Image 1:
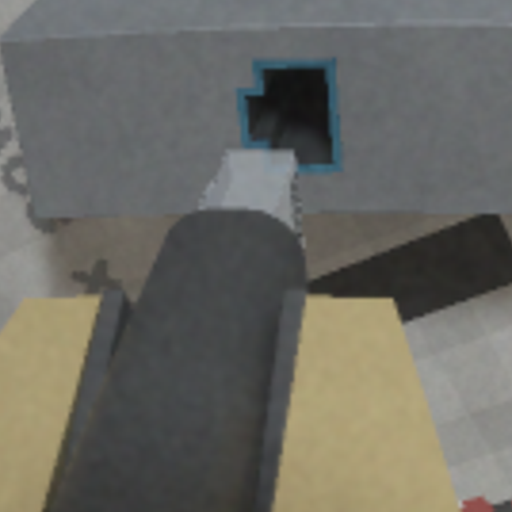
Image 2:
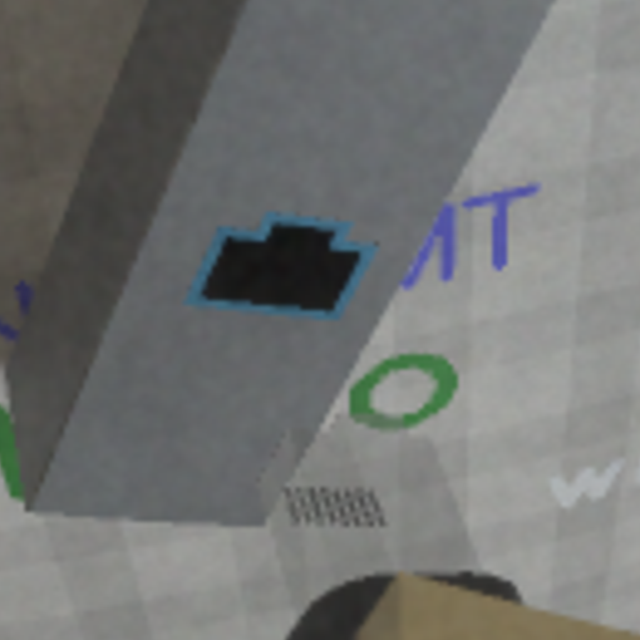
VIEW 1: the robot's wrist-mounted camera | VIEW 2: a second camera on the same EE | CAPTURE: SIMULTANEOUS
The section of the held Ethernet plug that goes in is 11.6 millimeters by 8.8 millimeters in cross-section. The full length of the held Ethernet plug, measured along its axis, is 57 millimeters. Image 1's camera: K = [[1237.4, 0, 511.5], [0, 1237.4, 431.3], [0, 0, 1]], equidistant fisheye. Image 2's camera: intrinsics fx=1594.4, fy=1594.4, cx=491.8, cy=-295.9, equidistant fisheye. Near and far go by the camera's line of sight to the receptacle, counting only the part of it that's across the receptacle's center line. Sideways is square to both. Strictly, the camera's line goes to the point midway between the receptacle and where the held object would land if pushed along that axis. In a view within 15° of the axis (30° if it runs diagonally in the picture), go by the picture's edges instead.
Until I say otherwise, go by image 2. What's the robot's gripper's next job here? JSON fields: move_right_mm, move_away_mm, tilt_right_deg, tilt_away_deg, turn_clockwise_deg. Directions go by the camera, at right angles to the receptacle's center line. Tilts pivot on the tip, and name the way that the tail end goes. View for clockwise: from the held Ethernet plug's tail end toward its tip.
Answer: {"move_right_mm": -0.1, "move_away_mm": 0.0, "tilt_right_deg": 0, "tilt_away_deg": 0, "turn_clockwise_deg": 0}
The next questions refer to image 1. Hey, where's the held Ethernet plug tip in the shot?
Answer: [267, 201]
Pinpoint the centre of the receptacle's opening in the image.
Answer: [298, 117]
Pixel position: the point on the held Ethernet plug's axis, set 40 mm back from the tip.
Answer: [178, 471]
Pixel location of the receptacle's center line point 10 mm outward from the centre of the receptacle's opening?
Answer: [283, 157]
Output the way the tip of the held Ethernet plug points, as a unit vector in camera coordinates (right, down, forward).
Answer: [0.01, -0.64, 0.76]
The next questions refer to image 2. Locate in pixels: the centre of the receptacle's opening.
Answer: [281, 275]
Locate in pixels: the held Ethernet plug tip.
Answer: [342, 457]
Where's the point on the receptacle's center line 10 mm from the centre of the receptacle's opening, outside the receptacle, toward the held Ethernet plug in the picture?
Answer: [309, 364]
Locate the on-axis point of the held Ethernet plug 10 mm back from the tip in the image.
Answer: [379, 564]
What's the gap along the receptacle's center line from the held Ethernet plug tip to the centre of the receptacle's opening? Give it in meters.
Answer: 0.0196 m
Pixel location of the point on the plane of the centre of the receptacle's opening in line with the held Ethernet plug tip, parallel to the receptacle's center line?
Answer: [282, 275]
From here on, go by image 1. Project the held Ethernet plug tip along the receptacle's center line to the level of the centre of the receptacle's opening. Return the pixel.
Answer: [298, 116]
